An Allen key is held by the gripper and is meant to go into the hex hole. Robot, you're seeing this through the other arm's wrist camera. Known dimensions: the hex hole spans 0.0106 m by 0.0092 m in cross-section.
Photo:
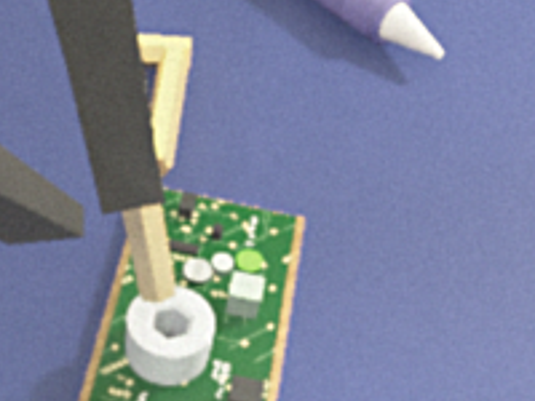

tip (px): [158, 294]
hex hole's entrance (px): [171, 320]
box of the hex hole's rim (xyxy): [151, 305, 190, 336]
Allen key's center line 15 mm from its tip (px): [148, 241]
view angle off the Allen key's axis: 55°
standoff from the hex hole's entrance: 9.2 mm
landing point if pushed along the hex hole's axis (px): [155, 317]
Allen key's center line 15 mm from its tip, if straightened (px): [163, 252]

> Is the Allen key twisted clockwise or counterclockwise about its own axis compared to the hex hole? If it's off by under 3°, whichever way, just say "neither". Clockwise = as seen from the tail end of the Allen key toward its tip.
counterclockwise

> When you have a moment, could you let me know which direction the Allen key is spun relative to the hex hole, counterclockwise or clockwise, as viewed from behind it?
Counterclockwise

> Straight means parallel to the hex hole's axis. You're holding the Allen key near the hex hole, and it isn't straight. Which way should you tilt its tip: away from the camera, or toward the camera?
away

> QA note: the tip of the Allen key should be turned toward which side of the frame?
Left

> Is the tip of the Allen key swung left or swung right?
It's swung right.
